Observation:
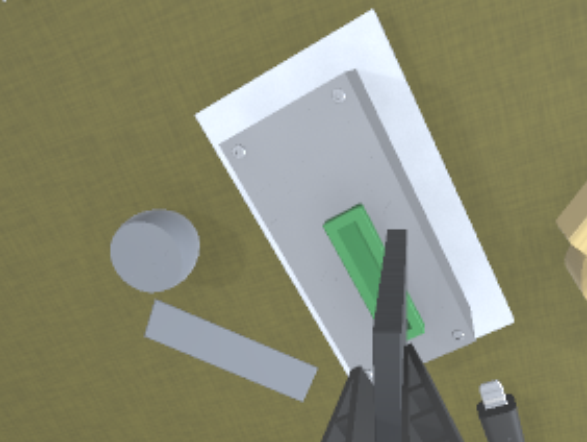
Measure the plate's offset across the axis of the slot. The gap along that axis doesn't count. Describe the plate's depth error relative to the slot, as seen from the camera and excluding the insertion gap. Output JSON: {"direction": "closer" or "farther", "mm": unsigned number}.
{"direction": "closer", "mm": 2.5}

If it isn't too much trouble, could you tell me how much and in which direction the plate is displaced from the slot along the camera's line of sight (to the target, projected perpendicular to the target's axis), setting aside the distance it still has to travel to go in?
2.5 mm toward the camera

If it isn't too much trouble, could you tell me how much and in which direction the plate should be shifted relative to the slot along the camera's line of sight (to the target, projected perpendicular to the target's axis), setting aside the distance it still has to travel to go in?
2.5 mm away from the camera

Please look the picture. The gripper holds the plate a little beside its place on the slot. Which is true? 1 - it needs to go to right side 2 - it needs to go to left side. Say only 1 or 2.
2

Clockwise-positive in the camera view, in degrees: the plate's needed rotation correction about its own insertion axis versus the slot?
-26°

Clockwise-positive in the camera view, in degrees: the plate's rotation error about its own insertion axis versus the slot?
26°

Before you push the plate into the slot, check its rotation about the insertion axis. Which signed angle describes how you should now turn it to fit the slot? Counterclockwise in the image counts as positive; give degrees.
+26°

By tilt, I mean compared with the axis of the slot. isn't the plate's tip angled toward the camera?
yes

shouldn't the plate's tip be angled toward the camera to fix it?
no

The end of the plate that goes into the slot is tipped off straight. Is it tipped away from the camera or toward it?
toward

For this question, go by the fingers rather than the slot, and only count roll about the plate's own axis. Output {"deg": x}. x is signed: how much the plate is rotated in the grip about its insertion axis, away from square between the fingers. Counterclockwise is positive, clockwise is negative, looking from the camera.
{"deg": -26}

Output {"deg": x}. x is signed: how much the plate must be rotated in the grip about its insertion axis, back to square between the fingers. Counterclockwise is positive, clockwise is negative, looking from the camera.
{"deg": 26}

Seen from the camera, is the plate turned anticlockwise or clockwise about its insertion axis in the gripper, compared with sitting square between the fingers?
Clockwise
